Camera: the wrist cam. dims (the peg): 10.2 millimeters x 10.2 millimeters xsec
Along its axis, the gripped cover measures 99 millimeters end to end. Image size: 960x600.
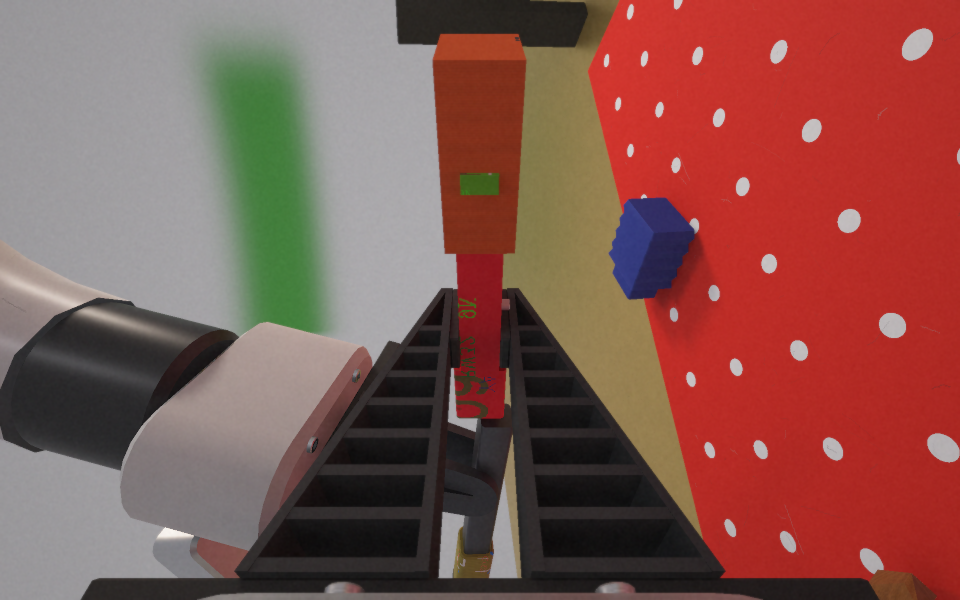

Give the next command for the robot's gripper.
Swing the gripped cover's rear end 4° right and 10° farther from the camera, pivoting on its leading end. Turn it 5° counterclockwise, as seen from its rear end. Move the gripped cover 5.7 mm right and 2.4 mm closer to the camera. Then guide it straight on.
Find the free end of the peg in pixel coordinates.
(496, 415)
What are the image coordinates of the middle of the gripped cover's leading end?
(480, 399)
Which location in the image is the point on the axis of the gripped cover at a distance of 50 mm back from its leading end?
(479, 273)
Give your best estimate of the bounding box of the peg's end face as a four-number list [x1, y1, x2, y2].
[478, 403, 514, 427]
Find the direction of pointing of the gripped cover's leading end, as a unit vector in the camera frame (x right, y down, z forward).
[0.00, 0.76, 0.65]
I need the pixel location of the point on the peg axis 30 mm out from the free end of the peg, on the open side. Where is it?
(508, 337)
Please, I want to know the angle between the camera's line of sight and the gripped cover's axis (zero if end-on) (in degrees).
37°
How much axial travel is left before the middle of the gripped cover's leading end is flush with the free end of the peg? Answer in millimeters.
3.2 mm
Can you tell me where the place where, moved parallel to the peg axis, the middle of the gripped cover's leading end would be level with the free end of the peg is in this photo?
(479, 406)
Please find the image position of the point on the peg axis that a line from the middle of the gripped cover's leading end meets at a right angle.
(497, 407)
